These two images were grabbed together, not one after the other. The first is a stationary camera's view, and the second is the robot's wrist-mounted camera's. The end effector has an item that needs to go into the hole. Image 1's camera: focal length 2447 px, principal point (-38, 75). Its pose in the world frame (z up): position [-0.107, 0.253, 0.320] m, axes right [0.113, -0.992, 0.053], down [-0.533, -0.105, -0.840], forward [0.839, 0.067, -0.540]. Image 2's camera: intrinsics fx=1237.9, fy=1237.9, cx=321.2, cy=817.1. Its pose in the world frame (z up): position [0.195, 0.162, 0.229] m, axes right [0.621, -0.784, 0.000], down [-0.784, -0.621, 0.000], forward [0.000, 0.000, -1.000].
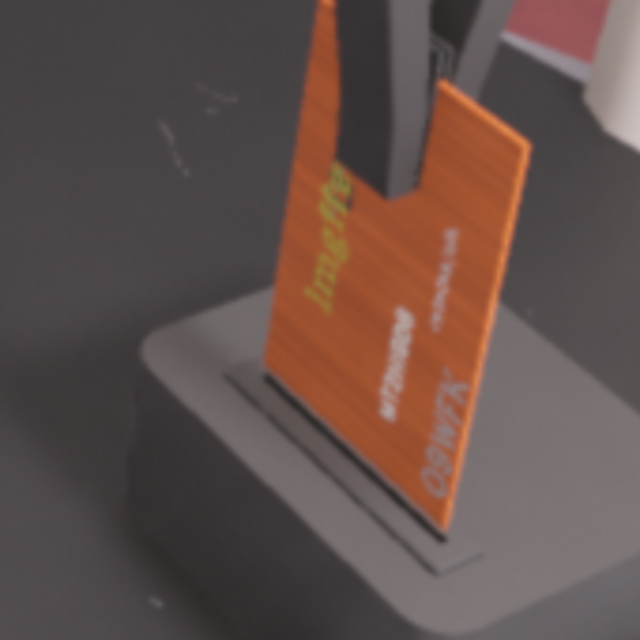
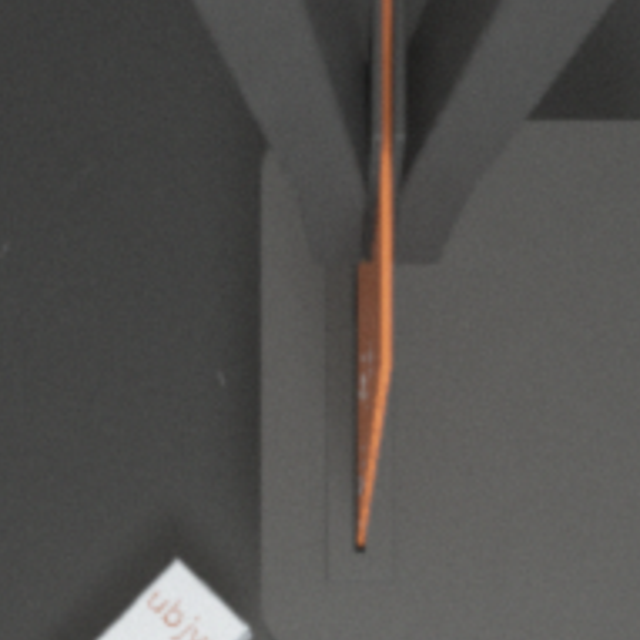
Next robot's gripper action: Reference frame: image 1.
It's lined up and straight, so slide it straight in.
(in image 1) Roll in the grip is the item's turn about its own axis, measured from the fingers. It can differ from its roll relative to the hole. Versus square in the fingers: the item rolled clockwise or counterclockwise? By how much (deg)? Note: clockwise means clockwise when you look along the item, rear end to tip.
0.0°
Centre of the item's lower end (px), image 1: (351, 443)
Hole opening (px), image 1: (349, 454)
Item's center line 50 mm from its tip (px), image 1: (389, 233)
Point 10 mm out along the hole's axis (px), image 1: (356, 414)
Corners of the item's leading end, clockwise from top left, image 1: (267, 368), (270, 367), (441, 524), (437, 525)
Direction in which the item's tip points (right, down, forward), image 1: [-0.05, 0.84, 0.54]
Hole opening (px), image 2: (359, 397)
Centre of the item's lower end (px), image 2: (360, 392)
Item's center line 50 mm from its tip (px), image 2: (371, 266)
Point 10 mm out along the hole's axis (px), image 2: (361, 377)
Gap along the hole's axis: 2.8 mm
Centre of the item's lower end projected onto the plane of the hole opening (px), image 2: (359, 397)
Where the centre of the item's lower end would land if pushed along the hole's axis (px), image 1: (349, 454)
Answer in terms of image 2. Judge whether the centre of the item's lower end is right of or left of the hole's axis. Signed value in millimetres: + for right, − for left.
0.0
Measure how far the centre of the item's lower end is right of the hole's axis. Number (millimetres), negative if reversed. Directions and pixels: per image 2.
0.0
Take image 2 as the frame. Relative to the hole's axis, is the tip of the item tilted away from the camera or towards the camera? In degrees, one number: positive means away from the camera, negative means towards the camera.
0.0
